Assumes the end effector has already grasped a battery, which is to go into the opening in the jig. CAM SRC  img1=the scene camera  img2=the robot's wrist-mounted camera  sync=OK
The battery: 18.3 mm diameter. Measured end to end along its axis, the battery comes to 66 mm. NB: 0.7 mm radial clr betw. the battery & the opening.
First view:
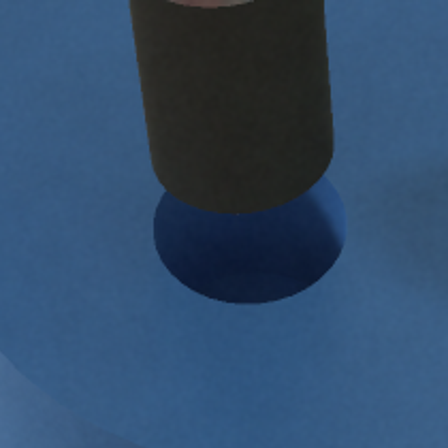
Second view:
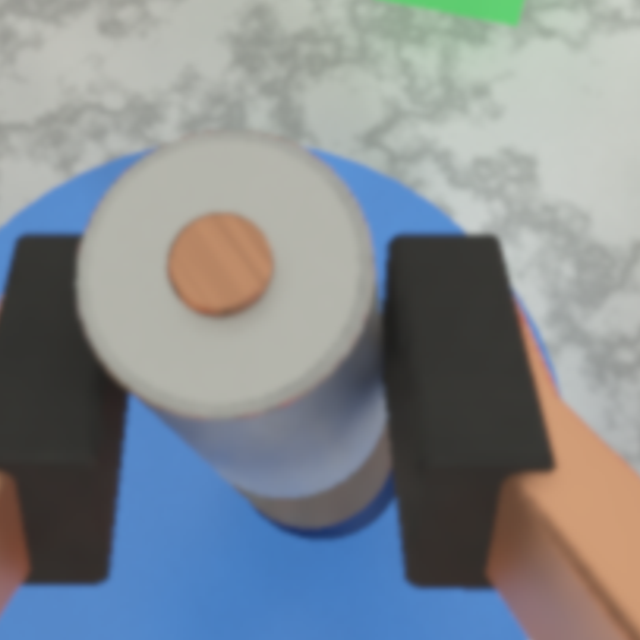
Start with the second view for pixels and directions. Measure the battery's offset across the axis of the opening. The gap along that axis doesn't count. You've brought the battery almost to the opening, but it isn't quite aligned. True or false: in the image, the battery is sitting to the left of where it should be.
True
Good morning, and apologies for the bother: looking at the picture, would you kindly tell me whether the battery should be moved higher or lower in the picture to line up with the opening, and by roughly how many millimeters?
Higher, by 1.2 mm
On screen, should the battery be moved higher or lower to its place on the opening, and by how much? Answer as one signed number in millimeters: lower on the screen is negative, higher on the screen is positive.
+1.2 mm
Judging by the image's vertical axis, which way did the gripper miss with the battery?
Down
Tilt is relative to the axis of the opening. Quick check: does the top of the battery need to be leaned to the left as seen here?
No.
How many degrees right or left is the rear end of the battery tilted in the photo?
5° left.
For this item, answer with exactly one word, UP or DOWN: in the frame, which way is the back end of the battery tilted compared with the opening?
DOWN
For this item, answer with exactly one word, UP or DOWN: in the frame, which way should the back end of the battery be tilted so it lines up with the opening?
UP
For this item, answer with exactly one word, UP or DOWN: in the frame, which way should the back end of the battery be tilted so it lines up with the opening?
UP
